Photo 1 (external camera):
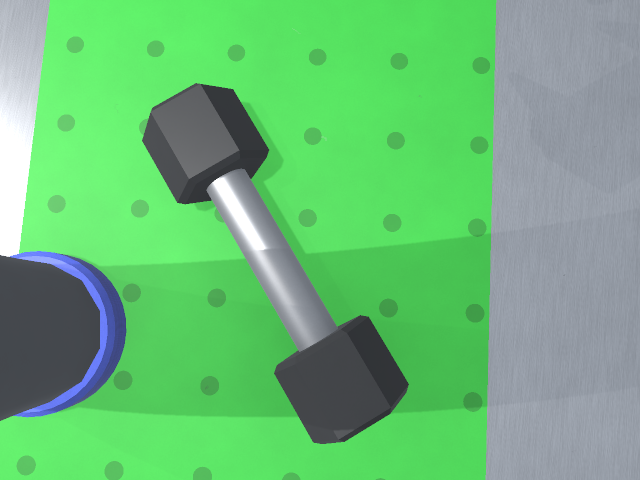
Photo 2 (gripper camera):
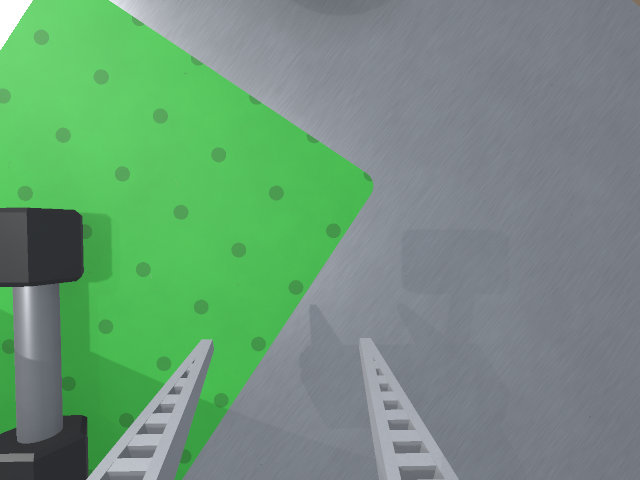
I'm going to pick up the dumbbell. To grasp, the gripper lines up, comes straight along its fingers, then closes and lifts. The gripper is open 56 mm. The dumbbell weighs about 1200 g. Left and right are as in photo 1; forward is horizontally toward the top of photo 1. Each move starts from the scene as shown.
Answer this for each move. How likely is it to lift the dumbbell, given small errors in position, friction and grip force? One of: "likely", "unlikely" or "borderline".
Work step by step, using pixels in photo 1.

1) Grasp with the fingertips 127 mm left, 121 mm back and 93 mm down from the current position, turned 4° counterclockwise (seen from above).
Open fingertips: [225, 291] and [313, 231]
Their height above the table: 32 mm
Way in: clear.
The fingers overlap it by 6 mm from their tips.
They meet a corner or a slope.
That's too steep for friction to hold.
Answer: unlikely

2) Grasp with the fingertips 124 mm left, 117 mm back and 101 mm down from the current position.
Open fingertips: [233, 280] and [322, 228]
Their height above the table: 24 mm
Way in: clear.
The fingers overlap it by 16 mm from their tips.
Width at the pads: 23 mm
Once gripped, the pads press on it head-on.
Weight: about 1200 g
Center of mass: [271, 258]
The pads can hold that.
Answer: likely

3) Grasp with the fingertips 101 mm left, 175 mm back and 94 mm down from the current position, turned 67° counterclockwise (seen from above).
Open fingertips: [312, 311] and [327, 421]
Their height above the table: 31 mm
Way in: a finger hits the dumbbell at [352, 431].
Answer: unlikely

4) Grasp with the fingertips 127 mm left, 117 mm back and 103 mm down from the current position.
Open fingertips: [228, 280] and [317, 229]
Their height above the table: 22 mm
Way in: clear.
The fingers overlap it by 17 mm from their tips.
Width at the pads: 23 mm
Once gripped, the pads press on it head-on.
Weight: about 1200 g
Center of mass: [271, 258]
The pads can hold that.
Answer: likely
